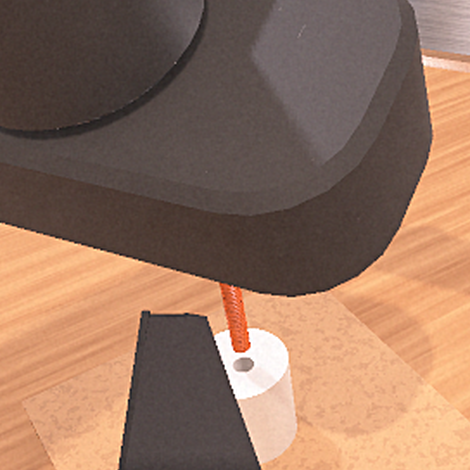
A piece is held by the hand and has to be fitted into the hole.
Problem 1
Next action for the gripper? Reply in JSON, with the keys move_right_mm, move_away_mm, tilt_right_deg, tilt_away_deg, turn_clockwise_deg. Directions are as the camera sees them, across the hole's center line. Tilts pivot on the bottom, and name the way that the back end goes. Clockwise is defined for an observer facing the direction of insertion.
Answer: {"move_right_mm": -0.4, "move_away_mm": -0.2, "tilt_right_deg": 0, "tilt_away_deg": 0, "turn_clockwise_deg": 0}

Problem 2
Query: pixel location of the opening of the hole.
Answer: (243, 364)

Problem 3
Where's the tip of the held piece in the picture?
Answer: (241, 347)

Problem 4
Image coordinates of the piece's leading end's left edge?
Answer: (232, 348)

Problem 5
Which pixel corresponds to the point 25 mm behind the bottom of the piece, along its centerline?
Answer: (230, 286)

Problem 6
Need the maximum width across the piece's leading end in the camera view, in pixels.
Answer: 19 px

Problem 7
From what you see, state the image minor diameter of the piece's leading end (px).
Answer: 13 px

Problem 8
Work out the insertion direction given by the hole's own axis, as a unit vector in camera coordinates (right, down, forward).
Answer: [0.06, 0.75, 0.66]

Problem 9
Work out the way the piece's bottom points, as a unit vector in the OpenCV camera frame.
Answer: [0.06, 0.75, 0.66]

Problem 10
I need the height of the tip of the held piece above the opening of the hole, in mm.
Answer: 7.6 mm

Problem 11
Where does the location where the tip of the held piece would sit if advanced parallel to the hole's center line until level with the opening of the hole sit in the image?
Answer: (244, 364)

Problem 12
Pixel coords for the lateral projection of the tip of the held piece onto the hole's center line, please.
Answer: (240, 347)
